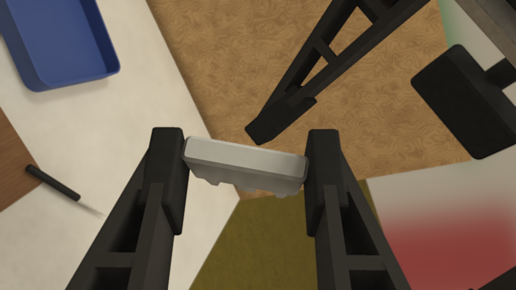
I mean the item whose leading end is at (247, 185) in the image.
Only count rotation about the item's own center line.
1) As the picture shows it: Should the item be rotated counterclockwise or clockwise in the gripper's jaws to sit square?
Counterclockwise
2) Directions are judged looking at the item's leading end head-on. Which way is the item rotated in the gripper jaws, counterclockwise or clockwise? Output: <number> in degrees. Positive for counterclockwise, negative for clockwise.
+10
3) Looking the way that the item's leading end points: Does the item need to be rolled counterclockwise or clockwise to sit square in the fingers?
Counterclockwise
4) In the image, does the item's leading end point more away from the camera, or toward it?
Away
